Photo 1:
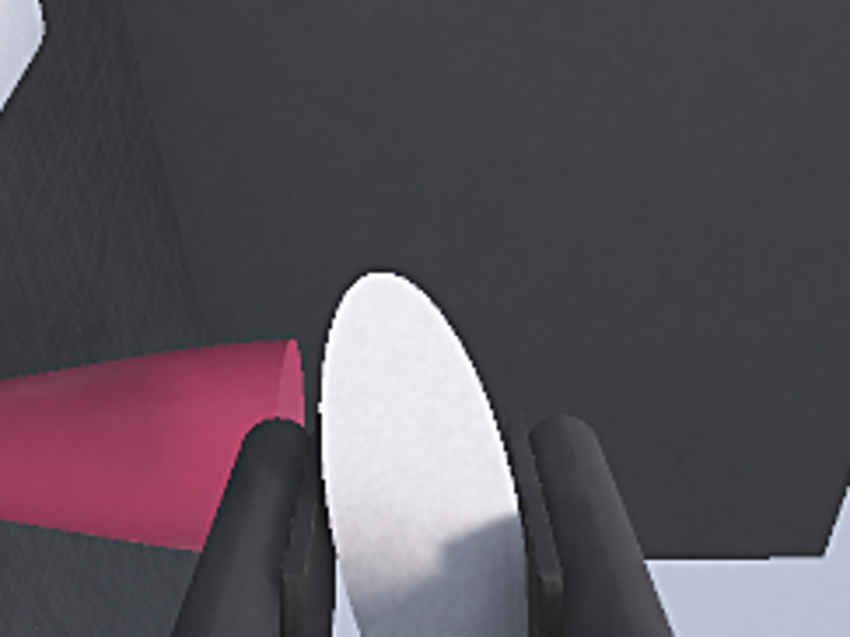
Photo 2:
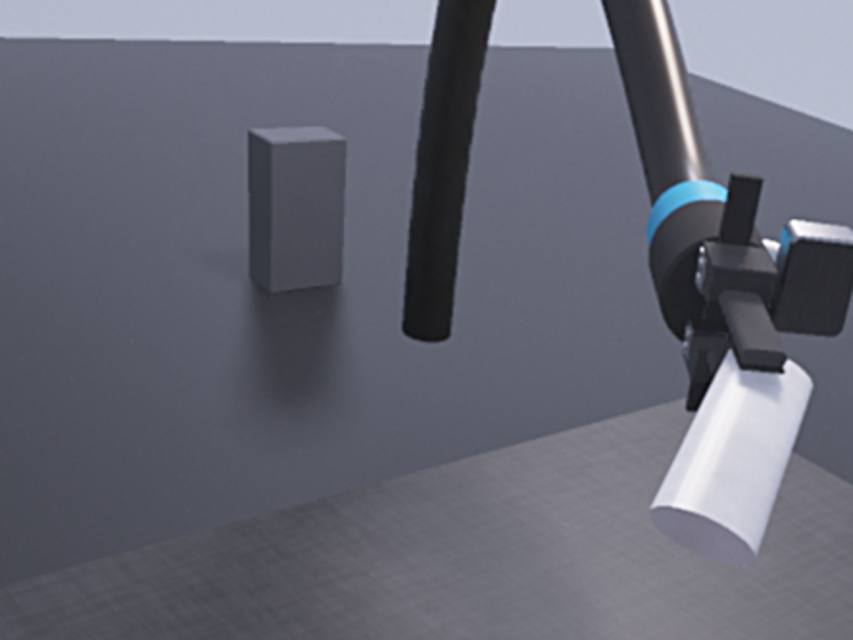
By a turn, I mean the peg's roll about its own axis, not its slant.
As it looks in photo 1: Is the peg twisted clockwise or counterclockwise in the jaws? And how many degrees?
Counterclockwise, 12 deg

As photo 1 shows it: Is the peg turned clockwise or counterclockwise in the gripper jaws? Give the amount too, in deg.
Counterclockwise, 12 deg

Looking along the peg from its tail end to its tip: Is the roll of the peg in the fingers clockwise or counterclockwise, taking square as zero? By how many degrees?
Counterclockwise, 12 deg
